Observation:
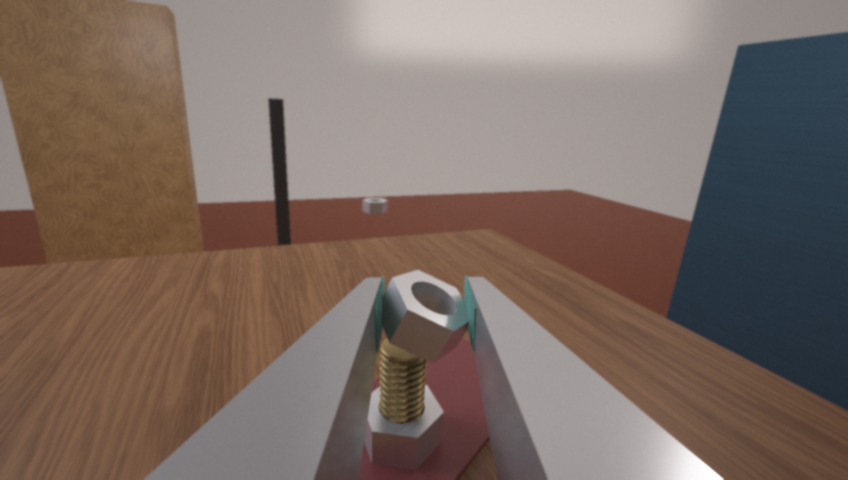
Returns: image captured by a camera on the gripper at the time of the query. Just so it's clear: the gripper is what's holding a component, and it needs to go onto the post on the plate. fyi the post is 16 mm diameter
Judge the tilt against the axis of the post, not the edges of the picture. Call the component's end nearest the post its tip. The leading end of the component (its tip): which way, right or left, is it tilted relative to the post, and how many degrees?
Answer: Left, 23°
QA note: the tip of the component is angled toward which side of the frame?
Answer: Left
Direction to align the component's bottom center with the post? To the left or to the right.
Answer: left
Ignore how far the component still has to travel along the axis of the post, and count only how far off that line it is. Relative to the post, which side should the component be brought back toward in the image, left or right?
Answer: Left
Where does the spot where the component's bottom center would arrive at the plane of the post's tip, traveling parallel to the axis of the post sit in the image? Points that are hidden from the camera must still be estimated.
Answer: [415, 344]
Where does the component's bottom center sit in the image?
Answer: [416, 329]
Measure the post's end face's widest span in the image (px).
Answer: 44
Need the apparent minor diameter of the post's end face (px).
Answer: 25
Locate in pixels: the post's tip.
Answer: [404, 345]
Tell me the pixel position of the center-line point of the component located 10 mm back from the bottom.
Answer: [429, 306]
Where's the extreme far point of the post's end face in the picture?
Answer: [405, 333]
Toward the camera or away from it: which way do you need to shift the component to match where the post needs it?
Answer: Toward
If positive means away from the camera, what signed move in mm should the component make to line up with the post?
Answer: -1.1 mm
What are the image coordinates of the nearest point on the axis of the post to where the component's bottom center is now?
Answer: [404, 330]
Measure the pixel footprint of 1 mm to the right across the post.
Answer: 3.0
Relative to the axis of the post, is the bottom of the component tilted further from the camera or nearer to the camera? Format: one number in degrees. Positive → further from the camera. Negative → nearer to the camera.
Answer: 7
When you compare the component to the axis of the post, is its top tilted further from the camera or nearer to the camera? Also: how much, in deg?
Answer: 7° nearer
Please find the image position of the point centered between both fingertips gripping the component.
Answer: [424, 294]
